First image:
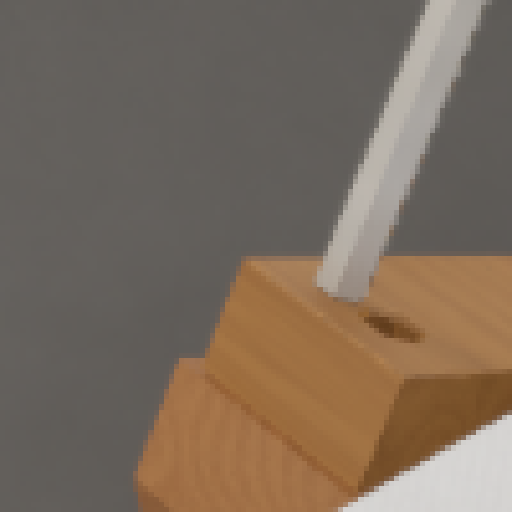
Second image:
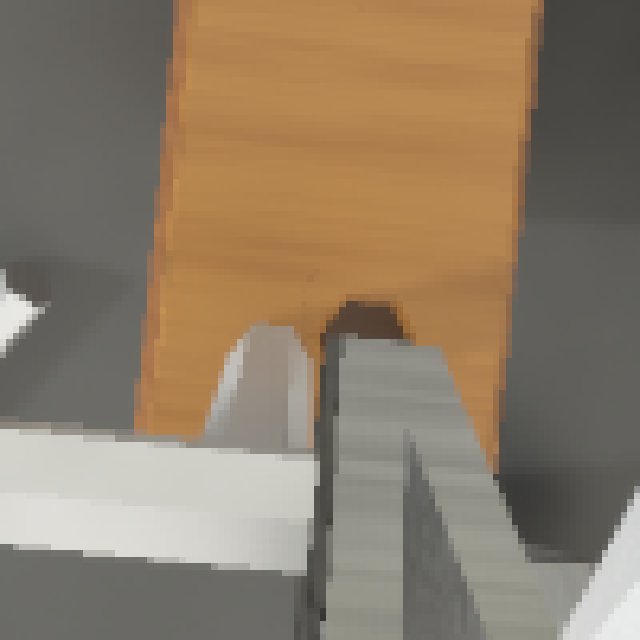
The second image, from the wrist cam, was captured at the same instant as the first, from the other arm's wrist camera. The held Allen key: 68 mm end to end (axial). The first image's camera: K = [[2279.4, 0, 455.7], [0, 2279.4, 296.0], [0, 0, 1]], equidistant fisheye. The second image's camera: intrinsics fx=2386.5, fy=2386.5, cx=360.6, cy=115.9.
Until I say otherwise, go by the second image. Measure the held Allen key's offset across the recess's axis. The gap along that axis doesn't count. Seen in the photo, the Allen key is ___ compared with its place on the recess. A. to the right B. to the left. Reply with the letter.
B
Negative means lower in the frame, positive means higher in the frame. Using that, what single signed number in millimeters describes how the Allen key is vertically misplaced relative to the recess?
-1.2 mm
